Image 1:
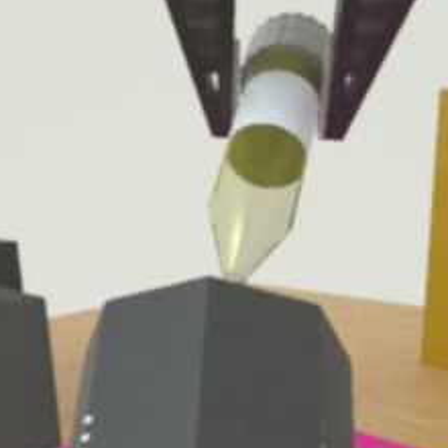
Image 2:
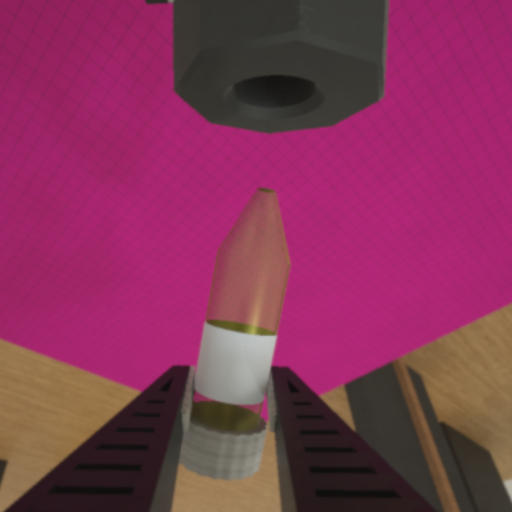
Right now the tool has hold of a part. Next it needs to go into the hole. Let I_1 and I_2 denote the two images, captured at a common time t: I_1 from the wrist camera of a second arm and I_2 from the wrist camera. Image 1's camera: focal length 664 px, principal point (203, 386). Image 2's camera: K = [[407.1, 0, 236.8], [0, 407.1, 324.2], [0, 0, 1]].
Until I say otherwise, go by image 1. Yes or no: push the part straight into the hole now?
No. Tilt the part's tail end 10° left, pivoting on its tip. Shift the part 1.0 mm left and 2.8 mm closer to the camera. Then slide it straight in.
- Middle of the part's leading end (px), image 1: (233, 277)
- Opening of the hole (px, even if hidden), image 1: (223, 354)
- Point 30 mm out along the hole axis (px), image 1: (231, 215)
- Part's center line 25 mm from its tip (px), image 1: (260, 179)
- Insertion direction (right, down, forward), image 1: [-0.07, 0.89, -0.45]
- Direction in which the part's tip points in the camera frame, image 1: [-0.23, 0.86, -0.45]
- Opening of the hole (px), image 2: (273, 99)
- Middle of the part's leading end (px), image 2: (266, 190)
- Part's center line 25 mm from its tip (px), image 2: (245, 301)
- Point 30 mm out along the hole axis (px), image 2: (270, 245)
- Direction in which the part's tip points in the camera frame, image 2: [0.18, -0.98, -0.13]
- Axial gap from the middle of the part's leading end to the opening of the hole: 17.8 mm
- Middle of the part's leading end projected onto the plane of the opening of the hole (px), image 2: (268, 105)
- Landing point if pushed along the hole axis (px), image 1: (229, 363)
